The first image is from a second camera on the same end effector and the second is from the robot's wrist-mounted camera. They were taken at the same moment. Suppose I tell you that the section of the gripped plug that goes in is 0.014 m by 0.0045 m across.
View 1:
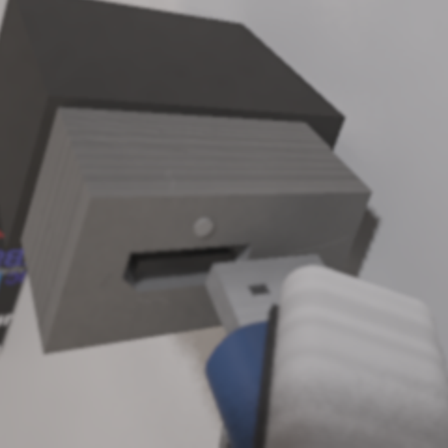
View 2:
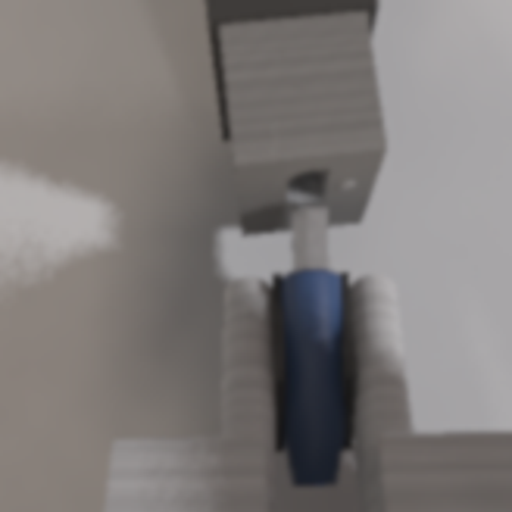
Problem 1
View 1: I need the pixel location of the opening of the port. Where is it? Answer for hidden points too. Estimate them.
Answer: (188, 267)
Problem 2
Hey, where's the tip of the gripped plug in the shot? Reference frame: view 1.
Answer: (260, 272)
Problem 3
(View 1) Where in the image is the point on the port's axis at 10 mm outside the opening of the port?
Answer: (222, 336)
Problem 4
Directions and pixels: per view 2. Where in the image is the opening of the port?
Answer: (307, 187)
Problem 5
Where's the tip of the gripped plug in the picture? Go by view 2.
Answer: (308, 218)
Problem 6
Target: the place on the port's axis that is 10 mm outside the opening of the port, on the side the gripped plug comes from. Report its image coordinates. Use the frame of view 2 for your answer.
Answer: (316, 261)
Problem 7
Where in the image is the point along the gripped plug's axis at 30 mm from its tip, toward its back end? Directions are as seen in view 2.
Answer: (312, 442)
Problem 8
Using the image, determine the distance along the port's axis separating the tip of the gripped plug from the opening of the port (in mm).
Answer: 2.1 mm
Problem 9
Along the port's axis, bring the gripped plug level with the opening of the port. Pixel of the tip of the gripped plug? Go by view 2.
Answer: (306, 204)
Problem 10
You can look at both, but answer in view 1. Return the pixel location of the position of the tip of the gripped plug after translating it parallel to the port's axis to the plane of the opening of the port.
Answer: (252, 260)
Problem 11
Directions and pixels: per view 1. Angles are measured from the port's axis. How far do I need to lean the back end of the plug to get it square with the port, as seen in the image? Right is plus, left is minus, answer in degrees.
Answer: 4°
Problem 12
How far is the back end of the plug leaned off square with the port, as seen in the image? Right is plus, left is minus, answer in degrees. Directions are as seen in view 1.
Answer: -4°
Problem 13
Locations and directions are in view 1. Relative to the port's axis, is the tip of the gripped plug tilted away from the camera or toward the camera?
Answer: toward
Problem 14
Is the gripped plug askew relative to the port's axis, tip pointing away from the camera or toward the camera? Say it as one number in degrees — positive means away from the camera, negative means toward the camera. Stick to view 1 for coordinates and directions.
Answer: -5
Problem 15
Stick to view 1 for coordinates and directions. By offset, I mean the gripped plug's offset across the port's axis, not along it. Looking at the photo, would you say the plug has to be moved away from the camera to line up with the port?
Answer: No
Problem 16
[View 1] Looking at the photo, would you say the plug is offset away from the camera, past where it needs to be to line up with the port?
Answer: Yes
